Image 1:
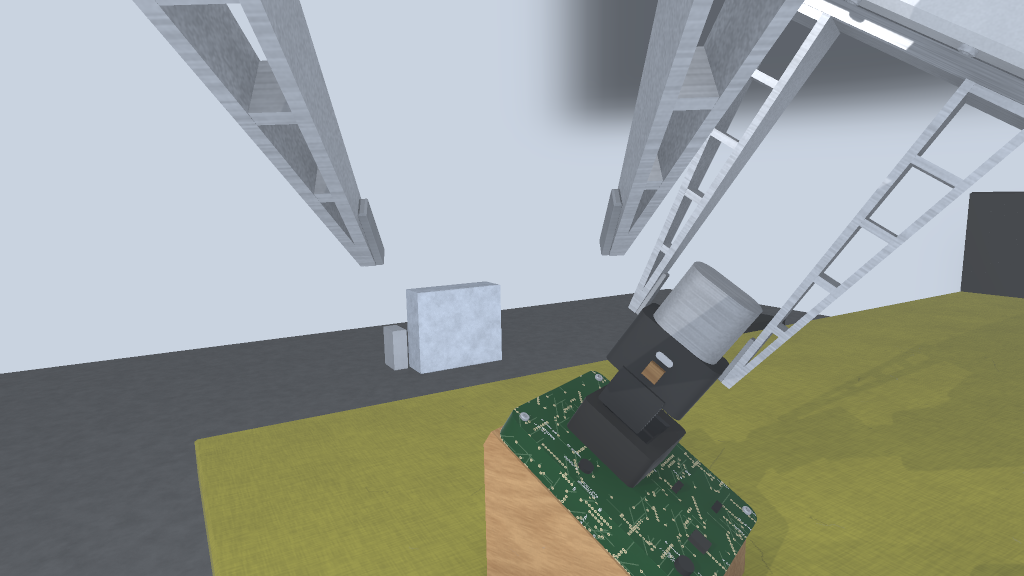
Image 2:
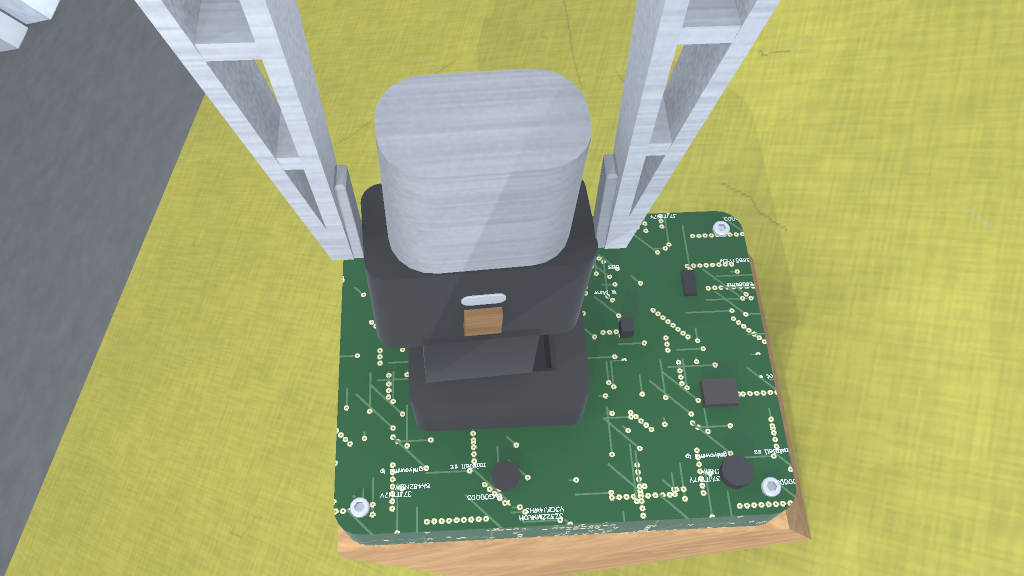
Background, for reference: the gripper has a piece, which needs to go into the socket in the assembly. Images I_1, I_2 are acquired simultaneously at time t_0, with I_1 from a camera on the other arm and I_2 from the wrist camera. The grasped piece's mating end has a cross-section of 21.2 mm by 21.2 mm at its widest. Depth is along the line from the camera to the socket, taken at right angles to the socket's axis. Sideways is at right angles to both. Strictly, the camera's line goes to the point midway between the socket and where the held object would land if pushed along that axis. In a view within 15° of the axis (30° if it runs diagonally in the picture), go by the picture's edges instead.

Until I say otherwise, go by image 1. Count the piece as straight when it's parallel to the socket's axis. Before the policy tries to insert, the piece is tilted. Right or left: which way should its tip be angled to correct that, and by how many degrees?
Right, 3 degrees
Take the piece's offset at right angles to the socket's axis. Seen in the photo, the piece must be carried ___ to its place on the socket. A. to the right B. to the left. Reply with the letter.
A
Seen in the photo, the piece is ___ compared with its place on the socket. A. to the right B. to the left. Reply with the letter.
B
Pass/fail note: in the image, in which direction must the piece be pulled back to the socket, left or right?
Right
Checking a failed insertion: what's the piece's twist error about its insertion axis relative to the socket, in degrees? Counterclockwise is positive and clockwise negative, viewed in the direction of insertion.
4°
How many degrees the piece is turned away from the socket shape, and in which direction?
4° counterclockwise
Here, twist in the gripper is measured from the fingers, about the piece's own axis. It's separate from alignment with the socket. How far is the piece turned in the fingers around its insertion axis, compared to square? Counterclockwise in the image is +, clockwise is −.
4°
